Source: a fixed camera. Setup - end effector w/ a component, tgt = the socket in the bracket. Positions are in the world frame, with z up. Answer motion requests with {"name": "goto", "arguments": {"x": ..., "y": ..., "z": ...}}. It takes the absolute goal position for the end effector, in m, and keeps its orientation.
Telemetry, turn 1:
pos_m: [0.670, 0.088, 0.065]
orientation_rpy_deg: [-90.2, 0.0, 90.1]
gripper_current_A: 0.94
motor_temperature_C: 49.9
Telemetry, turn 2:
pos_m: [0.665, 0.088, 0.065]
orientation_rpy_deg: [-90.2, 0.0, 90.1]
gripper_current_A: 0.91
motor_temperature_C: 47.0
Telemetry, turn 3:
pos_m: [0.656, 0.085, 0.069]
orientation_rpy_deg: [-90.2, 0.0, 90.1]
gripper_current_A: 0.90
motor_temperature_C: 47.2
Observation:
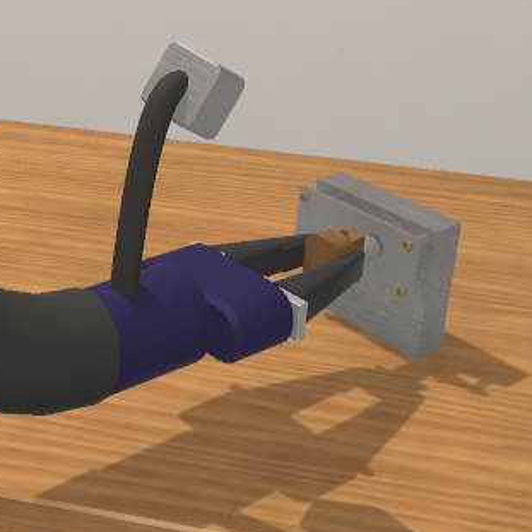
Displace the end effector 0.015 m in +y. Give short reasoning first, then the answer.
Now at [0.656, 0.085, 0.069]
Move by [0.000, 0.015, 0.000]
x: 0.656 + 0.000 = 0.656
y: 0.085 + 0.015 = 0.100
z: 0.069 + 0.000 = 0.069
Answer: {"name": "goto", "arguments": {"x": 0.656, "y": 0.100, "z": 0.069}}
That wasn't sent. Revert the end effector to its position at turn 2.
{"name": "goto", "arguments": {"x": 0.665, "y": 0.088, "z": 0.065}}
